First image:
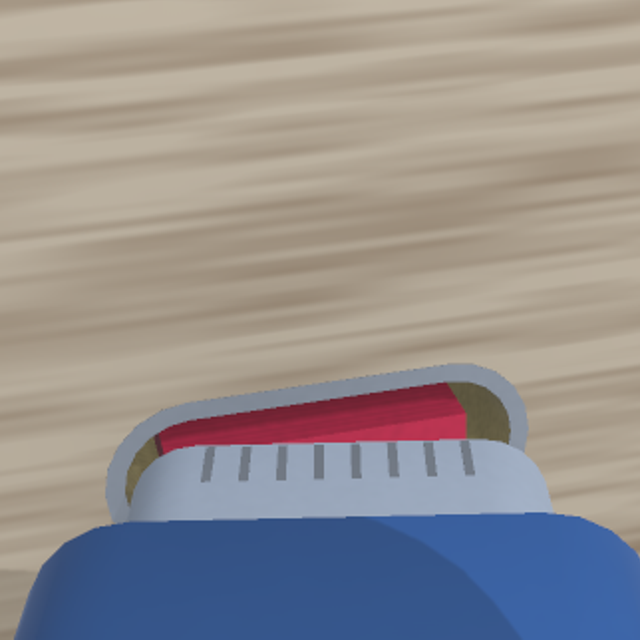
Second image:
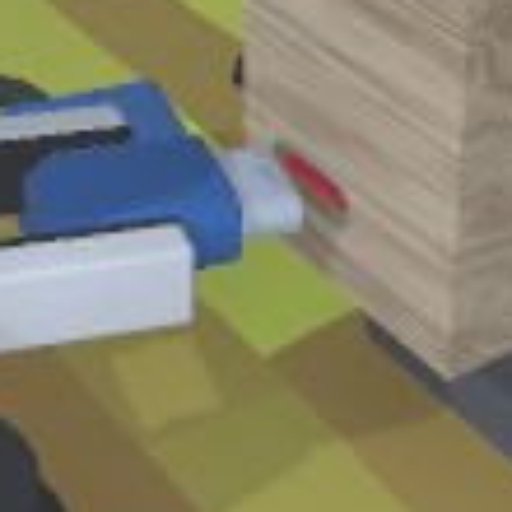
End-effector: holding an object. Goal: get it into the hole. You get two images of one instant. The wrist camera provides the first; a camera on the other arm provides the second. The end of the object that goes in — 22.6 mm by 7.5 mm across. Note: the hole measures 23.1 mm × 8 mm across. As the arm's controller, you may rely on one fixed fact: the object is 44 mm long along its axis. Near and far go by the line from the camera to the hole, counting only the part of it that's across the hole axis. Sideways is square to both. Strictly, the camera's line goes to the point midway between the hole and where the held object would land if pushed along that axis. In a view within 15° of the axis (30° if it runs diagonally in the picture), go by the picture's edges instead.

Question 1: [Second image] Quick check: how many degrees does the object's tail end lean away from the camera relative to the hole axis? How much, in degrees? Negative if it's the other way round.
9
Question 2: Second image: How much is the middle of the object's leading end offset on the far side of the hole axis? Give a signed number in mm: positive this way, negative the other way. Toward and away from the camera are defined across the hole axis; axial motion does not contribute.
-0.3
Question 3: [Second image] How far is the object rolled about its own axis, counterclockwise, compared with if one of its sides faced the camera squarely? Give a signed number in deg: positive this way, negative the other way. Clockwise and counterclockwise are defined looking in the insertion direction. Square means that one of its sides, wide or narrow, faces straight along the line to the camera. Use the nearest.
-33
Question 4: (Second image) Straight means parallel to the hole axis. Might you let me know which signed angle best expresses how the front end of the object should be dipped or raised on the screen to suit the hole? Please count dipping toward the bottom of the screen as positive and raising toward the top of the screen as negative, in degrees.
-12°
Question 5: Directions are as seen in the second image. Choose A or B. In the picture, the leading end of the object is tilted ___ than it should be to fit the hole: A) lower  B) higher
A
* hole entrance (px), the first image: (322, 460)
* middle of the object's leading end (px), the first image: (339, 503)
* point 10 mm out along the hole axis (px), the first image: (368, 566)
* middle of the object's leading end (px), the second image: (281, 188)
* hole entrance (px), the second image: (309, 184)
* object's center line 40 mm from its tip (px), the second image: (59, 218)
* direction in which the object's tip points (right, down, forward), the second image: [0.91, -0.13, 0.40]
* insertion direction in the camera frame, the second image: [0.78, -0.31, 0.54]
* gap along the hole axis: 5.7 mm
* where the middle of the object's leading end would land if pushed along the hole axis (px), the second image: (308, 178)
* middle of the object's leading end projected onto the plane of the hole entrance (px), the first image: (314, 446)
